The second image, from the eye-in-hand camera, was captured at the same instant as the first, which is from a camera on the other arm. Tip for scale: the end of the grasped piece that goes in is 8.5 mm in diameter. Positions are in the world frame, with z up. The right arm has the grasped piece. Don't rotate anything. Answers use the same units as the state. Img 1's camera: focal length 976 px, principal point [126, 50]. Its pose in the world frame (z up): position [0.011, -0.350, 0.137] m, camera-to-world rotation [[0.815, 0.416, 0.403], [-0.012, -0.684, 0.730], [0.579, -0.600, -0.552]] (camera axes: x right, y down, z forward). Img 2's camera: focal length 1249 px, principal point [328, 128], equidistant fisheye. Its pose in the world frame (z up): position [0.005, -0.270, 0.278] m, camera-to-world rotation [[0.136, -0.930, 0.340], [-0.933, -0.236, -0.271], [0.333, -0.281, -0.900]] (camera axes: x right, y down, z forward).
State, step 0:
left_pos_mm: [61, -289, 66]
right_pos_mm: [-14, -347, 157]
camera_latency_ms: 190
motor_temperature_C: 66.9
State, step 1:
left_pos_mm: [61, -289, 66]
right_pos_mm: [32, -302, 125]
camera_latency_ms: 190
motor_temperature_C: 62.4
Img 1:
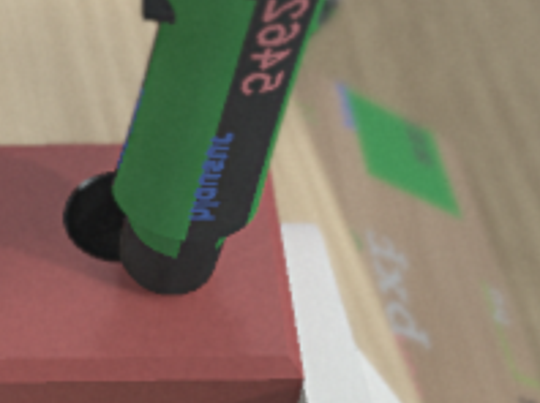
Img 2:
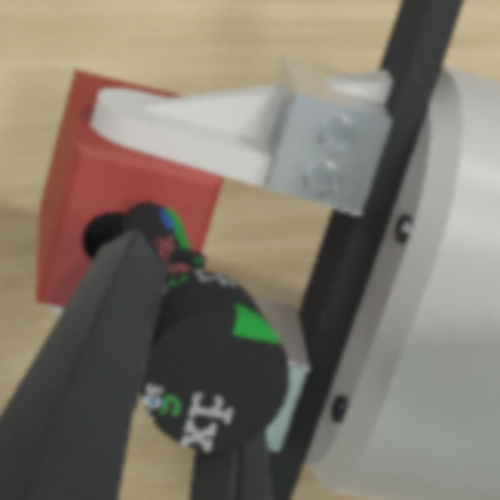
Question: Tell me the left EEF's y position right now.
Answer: -289 mm
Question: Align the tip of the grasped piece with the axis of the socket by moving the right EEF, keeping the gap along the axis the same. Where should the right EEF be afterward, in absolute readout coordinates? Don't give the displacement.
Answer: [29, -297, 123]
